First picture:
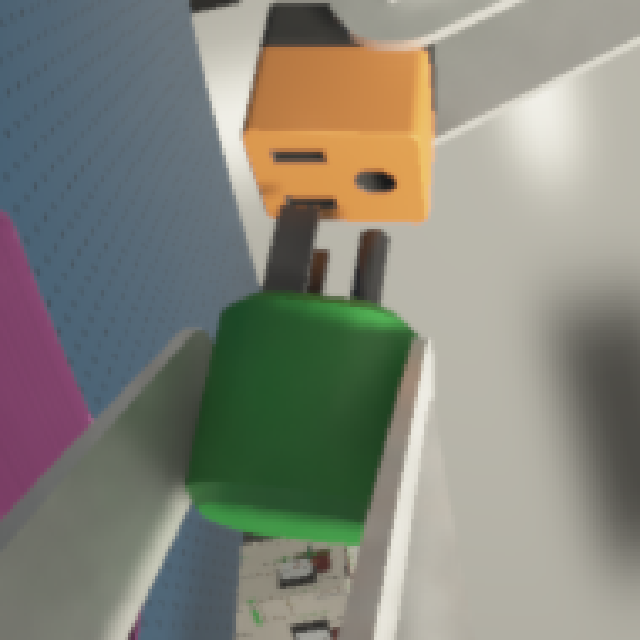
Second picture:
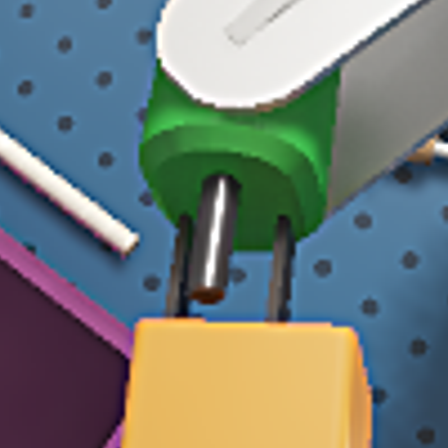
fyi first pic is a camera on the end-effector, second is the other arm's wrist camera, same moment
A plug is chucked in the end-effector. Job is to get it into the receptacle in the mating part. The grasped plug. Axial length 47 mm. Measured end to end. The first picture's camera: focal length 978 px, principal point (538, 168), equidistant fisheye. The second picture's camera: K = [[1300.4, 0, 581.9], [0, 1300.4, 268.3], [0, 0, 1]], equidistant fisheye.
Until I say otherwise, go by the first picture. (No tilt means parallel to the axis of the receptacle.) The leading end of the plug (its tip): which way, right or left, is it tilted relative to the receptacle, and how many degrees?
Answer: Right, 3°

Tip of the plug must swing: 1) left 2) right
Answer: 1

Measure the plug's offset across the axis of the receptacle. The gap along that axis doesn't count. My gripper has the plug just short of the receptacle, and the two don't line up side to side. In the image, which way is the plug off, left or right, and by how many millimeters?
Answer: Right, 1 mm

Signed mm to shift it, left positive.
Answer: 1 mm

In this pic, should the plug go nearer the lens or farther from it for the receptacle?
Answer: Nearer

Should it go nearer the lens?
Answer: Yes
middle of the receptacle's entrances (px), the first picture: (337, 181)
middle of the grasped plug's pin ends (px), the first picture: (338, 231)
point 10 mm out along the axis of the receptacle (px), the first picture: (330, 237)
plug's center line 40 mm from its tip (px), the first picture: (297, 480)
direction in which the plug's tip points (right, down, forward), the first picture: [0.05, -0.82, 0.57]
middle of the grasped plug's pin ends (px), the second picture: (215, 319)
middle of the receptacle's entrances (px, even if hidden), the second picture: (261, 363)
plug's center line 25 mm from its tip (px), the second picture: (240, 140)
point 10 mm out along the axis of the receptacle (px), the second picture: (269, 284)
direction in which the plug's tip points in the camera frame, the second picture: [0.00, 0.89, -0.45]
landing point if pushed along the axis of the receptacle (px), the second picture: (210, 362)
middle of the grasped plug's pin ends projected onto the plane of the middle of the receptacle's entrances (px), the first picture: (341, 202)
